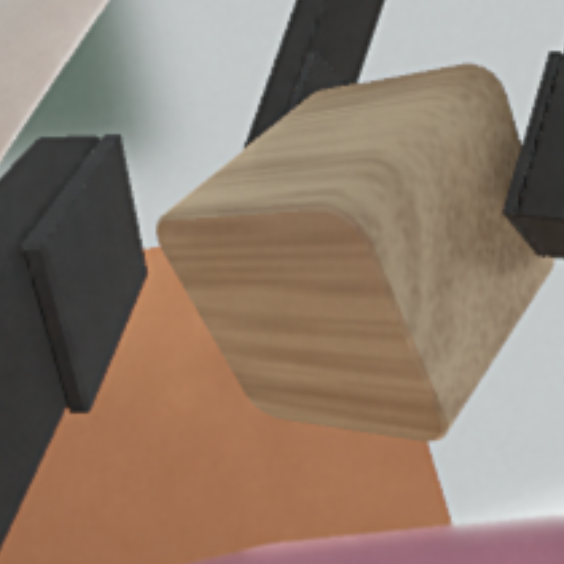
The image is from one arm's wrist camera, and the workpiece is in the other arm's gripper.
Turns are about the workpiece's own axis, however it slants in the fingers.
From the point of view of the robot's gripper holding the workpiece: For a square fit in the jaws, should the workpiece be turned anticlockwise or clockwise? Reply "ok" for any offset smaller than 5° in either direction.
Anticlockwise
